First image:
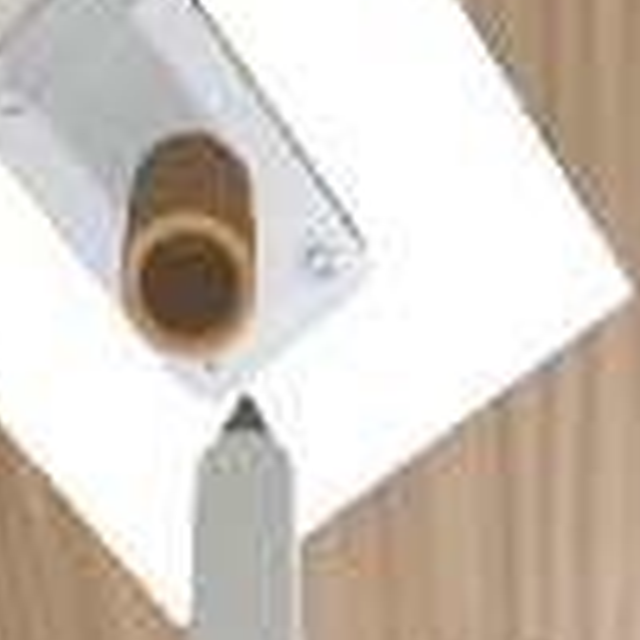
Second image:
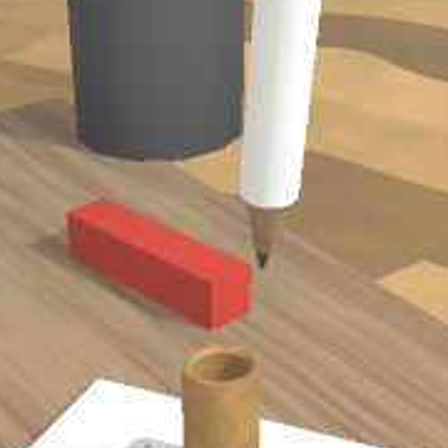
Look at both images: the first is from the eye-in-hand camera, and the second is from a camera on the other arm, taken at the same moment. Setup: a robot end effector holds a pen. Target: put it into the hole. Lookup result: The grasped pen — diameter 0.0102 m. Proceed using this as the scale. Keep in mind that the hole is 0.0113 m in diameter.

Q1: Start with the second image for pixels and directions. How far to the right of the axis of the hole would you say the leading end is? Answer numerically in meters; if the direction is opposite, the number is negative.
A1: 0.0075
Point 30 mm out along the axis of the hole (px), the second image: [220, 220]
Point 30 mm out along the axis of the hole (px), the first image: [184, 387]
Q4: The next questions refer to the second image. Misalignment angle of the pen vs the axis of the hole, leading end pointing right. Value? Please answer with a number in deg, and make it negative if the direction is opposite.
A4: -3
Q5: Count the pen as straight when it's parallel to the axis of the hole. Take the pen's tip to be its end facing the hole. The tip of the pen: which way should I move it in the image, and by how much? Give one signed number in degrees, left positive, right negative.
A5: -3°
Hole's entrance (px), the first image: [188, 286]
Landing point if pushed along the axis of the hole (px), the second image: [260, 366]
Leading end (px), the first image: [245, 396]
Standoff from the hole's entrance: 0.0211 m
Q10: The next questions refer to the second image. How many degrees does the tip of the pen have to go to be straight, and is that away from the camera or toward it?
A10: 8°, toward the camera
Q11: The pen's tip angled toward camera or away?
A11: away
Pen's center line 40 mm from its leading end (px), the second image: [281, 57]
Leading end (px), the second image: [261, 266]
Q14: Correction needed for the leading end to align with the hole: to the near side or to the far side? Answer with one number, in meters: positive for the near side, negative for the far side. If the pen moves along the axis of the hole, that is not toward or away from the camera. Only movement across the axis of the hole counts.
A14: -0.0009
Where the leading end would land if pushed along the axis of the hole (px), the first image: [243, 326]
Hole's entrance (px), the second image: [221, 364]
